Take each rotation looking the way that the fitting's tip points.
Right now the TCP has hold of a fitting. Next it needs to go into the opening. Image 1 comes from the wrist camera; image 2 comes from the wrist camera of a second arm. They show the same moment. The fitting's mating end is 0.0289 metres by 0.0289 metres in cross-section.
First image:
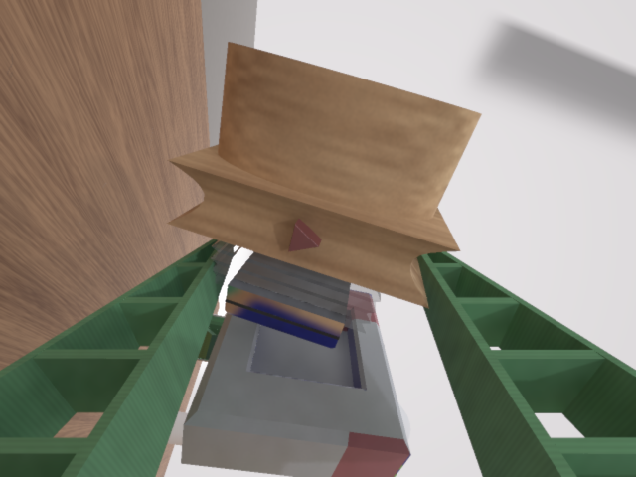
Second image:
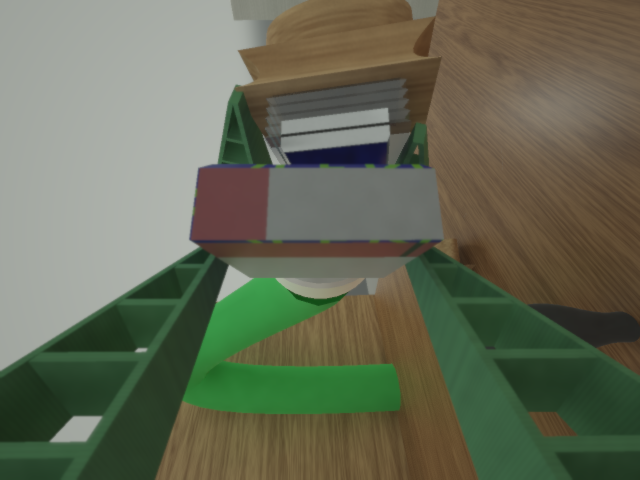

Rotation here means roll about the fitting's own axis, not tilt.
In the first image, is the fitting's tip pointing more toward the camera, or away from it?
away
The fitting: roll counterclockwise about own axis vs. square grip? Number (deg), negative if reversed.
-10.8
